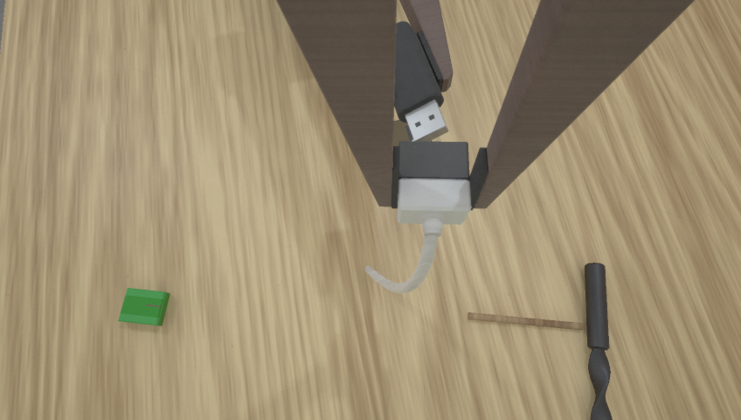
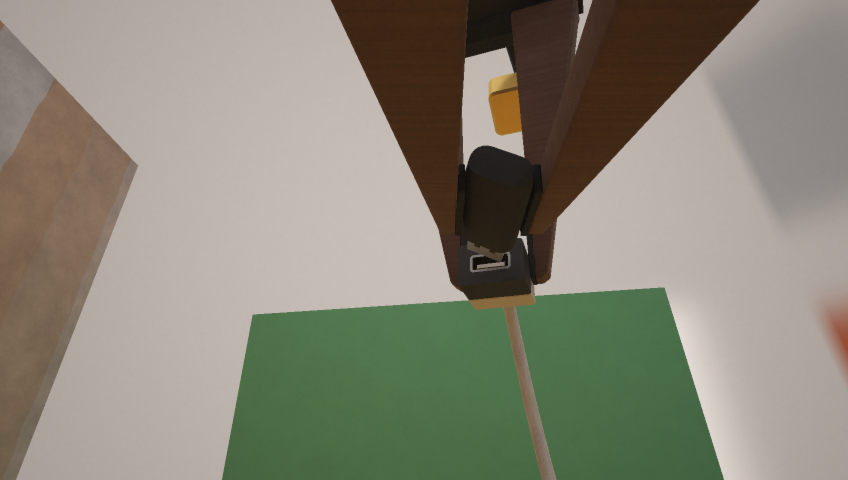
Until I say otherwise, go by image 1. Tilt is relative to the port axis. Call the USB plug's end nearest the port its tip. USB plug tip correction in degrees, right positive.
-17

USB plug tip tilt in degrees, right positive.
17

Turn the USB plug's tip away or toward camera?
away

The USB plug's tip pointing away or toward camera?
toward

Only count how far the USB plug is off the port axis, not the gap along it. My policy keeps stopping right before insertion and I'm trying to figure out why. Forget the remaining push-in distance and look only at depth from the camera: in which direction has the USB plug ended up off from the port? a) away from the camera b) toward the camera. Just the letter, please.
b
